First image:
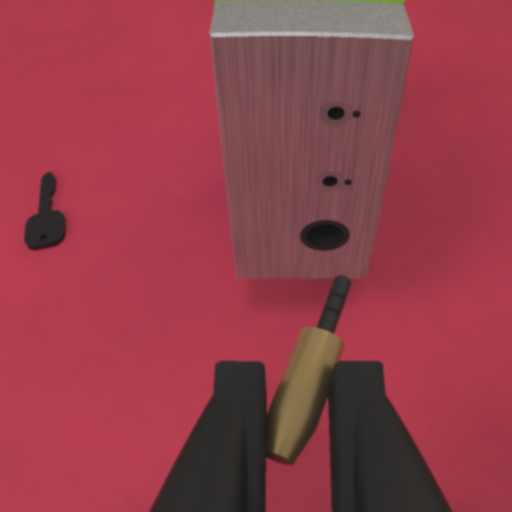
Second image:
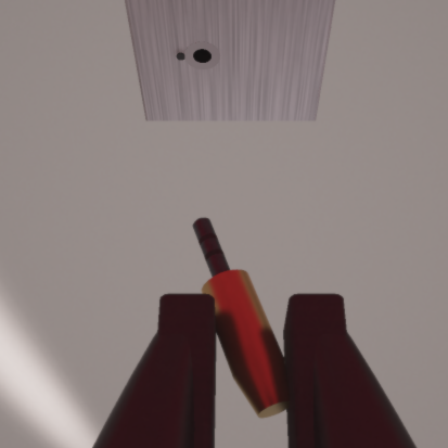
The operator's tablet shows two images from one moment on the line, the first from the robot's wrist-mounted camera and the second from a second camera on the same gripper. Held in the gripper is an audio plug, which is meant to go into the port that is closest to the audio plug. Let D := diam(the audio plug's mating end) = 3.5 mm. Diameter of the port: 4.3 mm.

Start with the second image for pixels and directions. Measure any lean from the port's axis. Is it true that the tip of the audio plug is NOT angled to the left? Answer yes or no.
no

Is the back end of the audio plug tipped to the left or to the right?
right

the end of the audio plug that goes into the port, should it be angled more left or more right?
right

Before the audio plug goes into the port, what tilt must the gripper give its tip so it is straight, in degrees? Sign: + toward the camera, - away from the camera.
+3°

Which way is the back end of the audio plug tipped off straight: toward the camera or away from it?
The back end is tipped toward the camera.

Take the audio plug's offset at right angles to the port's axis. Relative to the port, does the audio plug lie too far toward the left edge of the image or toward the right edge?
It lies too far toward the right edge.

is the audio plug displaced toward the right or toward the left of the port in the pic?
toward the right

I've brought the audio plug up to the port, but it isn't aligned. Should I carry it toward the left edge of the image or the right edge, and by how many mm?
The left edge, 0.9 mm

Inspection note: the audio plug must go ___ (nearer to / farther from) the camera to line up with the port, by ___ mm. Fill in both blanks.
Farther from, 2.4 mm

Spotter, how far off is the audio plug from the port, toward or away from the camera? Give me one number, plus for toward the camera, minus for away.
+2.4 mm

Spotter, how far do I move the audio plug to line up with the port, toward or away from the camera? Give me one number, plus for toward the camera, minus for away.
-2.4 mm
